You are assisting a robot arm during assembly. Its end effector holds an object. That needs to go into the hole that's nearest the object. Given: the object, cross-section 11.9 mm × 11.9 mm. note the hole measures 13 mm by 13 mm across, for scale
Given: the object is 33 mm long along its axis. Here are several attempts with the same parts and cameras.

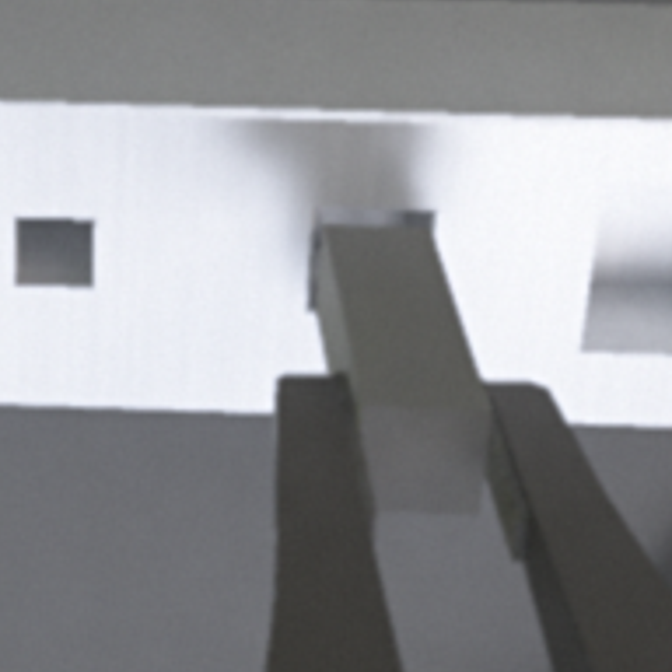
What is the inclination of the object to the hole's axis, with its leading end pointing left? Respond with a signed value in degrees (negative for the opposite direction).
0
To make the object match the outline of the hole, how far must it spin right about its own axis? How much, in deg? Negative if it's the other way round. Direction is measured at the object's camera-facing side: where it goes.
0
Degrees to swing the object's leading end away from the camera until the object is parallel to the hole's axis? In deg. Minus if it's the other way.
0
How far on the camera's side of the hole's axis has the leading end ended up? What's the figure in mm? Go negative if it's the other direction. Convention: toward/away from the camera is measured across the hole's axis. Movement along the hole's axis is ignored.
0.0
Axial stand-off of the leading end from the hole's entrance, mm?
2.2 mm

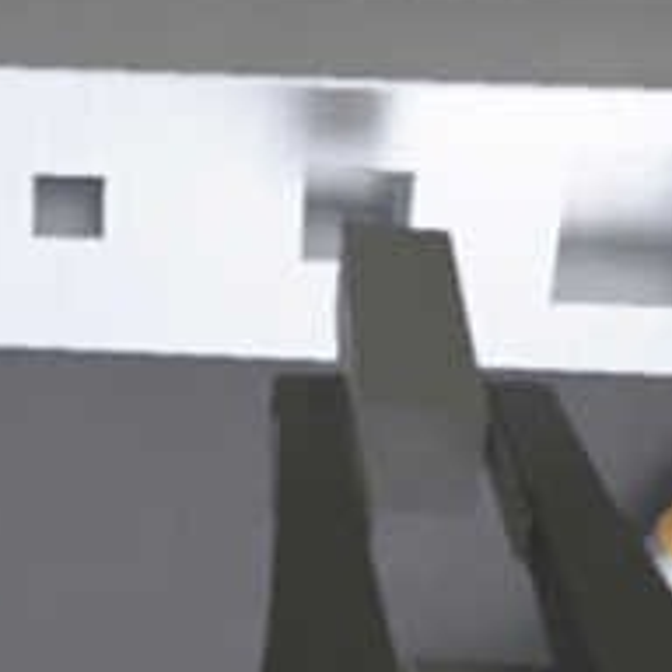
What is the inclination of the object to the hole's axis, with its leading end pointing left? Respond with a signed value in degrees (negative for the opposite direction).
-3
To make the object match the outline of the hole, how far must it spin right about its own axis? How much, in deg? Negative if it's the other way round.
0
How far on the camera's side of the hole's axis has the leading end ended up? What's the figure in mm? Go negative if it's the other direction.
4.6
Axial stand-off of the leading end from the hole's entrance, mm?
20.4 mm

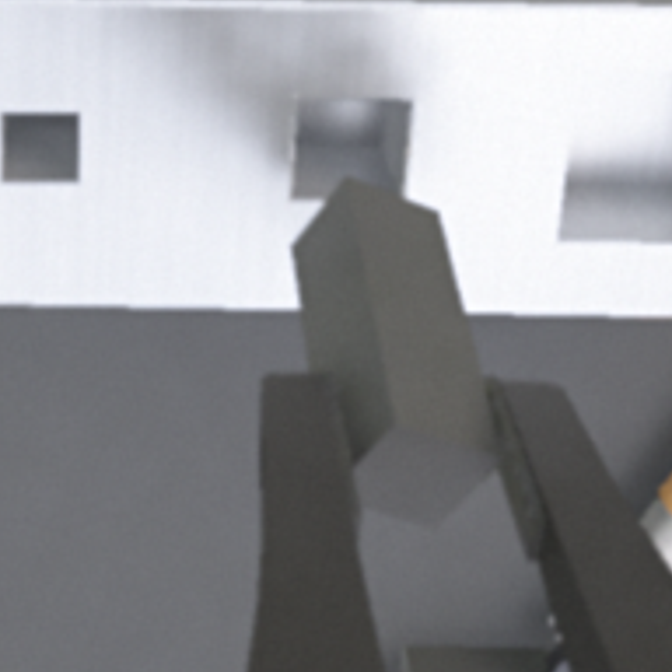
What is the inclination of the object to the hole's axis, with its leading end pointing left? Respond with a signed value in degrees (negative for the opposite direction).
-5
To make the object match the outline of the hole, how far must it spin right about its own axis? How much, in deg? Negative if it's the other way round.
-25
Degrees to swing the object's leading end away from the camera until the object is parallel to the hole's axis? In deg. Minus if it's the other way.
15
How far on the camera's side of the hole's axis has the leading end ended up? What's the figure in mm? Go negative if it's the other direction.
-3.8
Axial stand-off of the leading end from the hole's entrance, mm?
10.0 mm

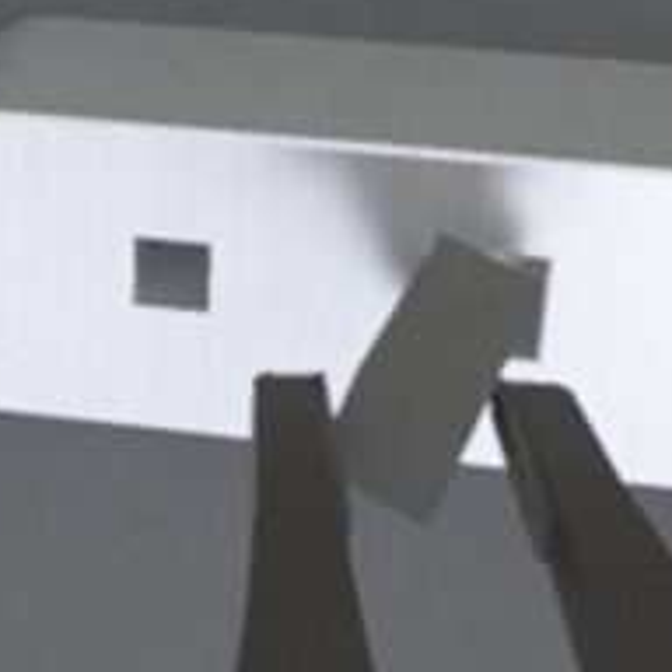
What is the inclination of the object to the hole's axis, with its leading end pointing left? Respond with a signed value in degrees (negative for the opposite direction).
-15
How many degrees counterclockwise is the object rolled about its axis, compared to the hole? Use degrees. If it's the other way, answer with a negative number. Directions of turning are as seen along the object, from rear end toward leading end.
-16
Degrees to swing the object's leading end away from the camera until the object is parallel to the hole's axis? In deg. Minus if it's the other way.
-5
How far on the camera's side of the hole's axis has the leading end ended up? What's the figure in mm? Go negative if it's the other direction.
3.5
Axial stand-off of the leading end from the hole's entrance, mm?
4.7 mm
